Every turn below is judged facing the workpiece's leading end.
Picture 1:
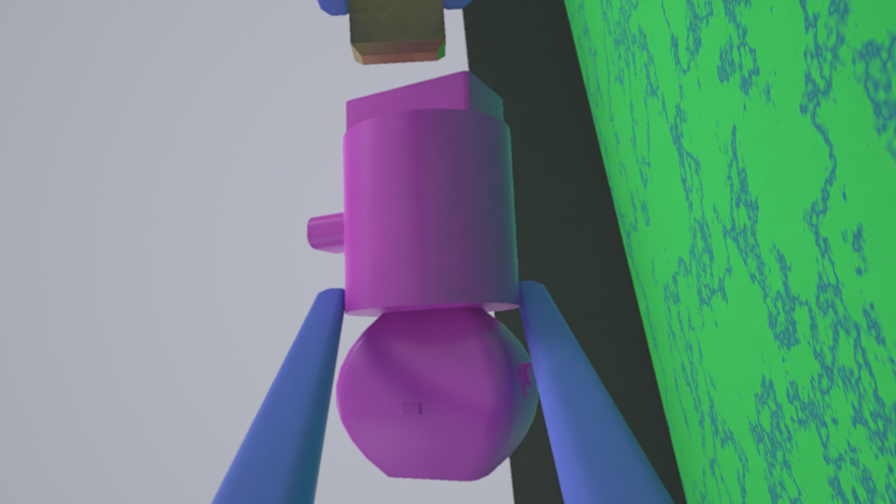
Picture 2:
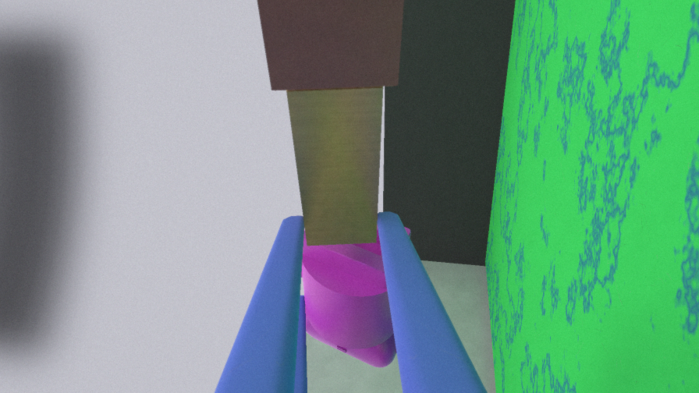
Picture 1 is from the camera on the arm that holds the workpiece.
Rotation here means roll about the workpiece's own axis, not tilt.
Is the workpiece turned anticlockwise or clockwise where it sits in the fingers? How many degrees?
clockwise, 28.6°
